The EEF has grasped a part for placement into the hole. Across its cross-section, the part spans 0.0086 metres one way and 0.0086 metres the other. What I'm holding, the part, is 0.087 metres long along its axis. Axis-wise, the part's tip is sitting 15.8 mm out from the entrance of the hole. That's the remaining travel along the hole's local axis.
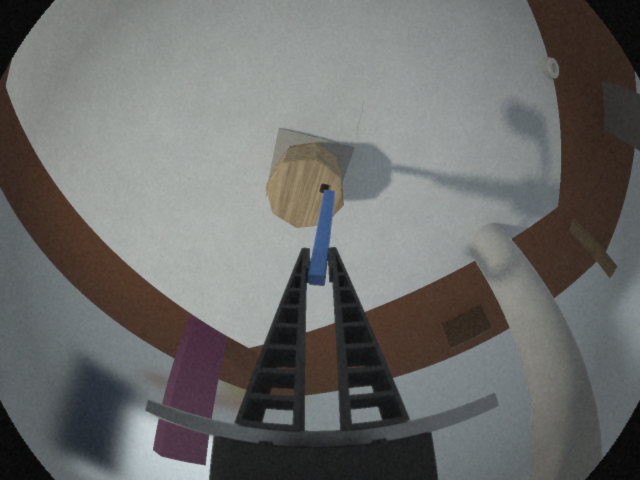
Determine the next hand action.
Tilt the part's back end 7° to the right and 2° nearer to the camera, pivoting on its leading end. Roll it 16° clockwise, as seen from its back end. Move the part 3.0 mm to the left and 1.8 mm further from the camera. Then guide it straight in.

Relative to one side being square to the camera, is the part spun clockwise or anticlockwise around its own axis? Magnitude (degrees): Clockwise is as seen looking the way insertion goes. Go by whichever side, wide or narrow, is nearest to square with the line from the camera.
anticlockwise, 7°
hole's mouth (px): [325, 188]
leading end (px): [329, 194]
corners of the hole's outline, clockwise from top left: [321, 182], [331, 185], [328, 194], [318, 192]
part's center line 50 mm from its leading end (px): [323, 234]
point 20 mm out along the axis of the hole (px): [326, 199]
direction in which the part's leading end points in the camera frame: [0.11, -0.65, 0.75]
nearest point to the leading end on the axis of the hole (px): [325, 197]
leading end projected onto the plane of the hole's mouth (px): [328, 186]
